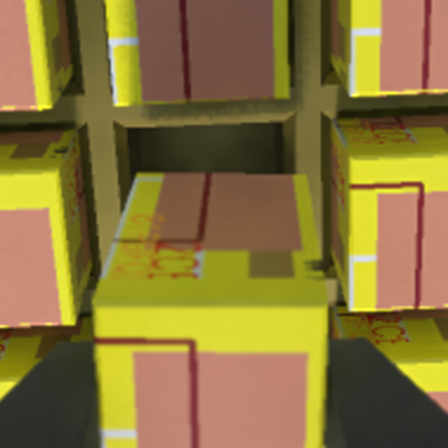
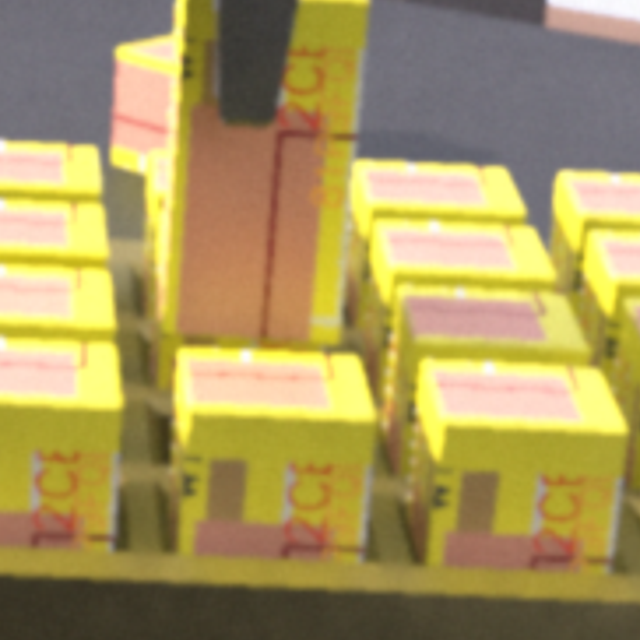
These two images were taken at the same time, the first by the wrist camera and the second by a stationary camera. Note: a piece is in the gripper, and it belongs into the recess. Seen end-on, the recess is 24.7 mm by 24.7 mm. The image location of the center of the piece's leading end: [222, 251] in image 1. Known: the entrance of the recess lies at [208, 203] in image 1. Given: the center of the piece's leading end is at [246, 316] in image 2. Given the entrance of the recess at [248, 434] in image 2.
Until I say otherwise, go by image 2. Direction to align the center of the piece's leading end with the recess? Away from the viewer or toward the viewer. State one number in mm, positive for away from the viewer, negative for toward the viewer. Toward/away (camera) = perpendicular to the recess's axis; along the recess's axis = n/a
+2.0
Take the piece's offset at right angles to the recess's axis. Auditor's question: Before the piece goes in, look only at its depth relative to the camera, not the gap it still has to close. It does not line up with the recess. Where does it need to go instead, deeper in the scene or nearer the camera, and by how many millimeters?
Deeper in the scene, 2.0 mm
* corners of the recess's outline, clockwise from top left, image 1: [125, 130], [284, 124], [286, 271], [137, 277]
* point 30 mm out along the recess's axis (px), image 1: [208, 272]
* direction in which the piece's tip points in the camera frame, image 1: [0.00, -0.40, 0.92]
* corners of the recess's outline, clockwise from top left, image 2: [157, 401], [329, 409], [344, 470], [164, 461]
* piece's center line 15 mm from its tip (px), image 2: [255, 208]
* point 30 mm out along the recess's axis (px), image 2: [265, 225]
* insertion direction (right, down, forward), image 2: [-0.06, 0.89, 0.46]
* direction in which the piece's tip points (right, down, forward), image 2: [-0.06, 0.90, 0.43]
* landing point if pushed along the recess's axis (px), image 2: [237, 439]
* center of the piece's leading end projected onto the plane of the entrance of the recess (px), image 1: [220, 213]
